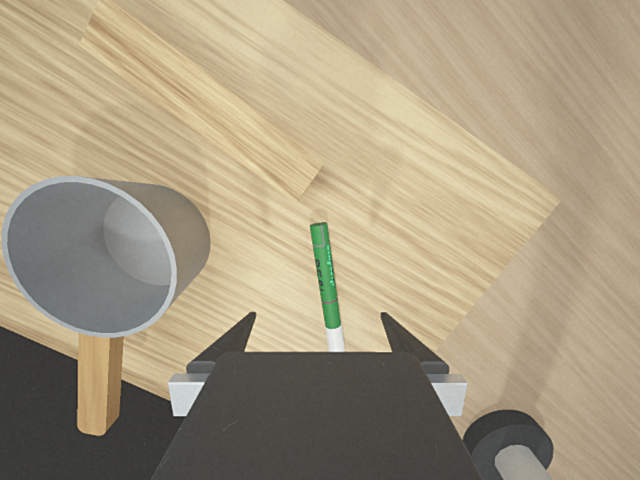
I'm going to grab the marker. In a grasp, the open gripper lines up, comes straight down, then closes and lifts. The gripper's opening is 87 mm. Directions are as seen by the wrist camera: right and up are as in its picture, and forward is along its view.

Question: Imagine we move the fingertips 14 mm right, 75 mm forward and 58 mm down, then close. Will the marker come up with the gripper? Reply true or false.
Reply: true
